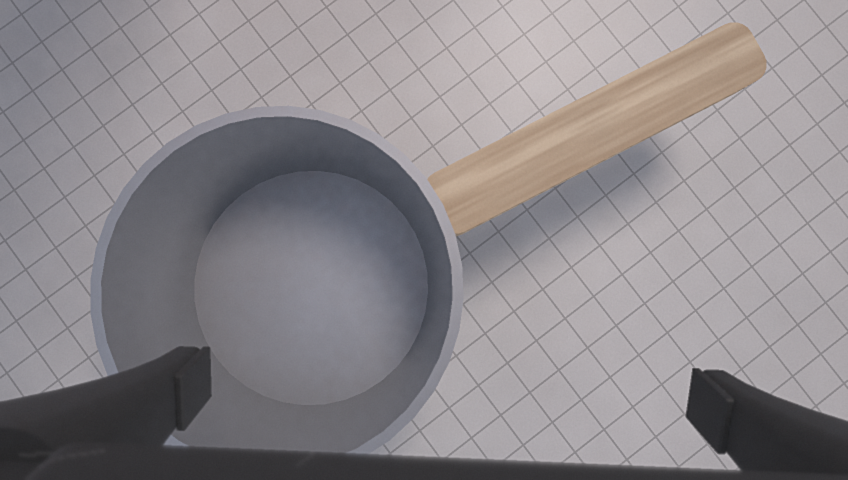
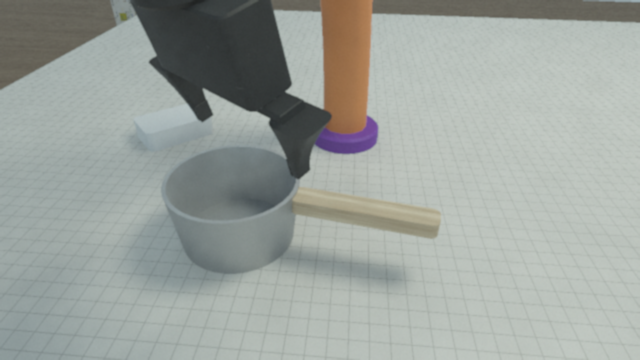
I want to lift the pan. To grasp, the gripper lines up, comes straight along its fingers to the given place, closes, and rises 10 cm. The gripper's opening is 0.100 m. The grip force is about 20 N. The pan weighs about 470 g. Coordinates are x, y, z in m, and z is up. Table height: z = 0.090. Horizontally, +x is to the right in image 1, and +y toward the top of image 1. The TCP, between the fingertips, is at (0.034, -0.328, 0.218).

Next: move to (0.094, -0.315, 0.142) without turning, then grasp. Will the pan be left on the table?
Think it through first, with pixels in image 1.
Open fingertips: (467, 298) and (761, 311)
Their height above the table: 0.052 m
Way in: a finger hits the pan at (459, 323).
Answer: Yes.

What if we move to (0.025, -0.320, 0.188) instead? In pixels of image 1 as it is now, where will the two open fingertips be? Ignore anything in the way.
(217, 323) and (600, 340)

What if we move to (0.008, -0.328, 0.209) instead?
(107, 365) and (552, 384)

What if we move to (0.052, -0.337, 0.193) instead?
(319, 393) and (715, 410)

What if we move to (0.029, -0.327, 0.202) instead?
(213, 355) and (635, 374)

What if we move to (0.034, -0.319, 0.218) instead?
(212, 326) and (686, 347)

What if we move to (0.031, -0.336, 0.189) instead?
(238, 383) and (624, 400)
